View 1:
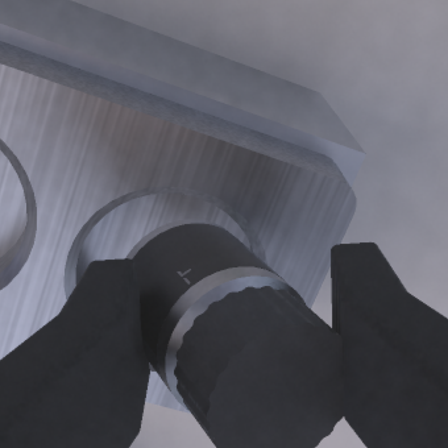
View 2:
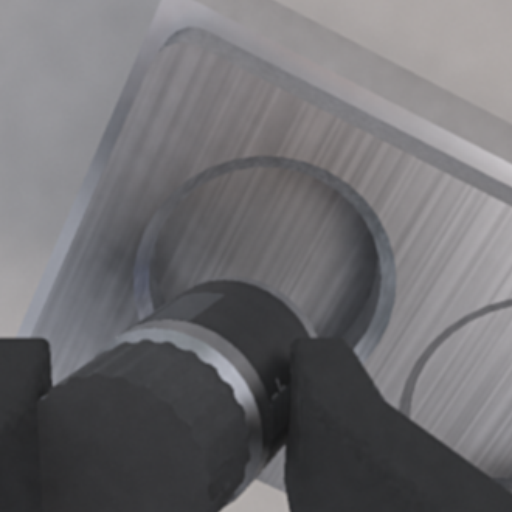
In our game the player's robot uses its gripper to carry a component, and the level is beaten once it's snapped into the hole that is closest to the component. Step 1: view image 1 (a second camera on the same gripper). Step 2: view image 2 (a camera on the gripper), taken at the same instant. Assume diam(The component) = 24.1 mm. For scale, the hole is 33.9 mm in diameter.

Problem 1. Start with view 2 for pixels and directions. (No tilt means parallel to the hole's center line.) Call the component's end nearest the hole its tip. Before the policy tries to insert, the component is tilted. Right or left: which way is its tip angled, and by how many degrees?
Right, 19 degrees
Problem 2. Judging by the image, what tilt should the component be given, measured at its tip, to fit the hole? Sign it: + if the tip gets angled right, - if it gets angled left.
-19°
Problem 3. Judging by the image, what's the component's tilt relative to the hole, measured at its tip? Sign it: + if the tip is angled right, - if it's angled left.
19°
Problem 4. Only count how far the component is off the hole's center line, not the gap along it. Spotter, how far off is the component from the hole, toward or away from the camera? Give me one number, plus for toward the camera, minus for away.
-6.0 mm
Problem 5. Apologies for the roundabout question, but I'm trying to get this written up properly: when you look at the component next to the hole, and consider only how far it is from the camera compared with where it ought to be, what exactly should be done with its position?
Move it closer to the camera
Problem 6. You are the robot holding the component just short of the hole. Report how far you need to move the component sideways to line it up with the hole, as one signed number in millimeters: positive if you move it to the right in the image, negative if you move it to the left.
+1.7 mm
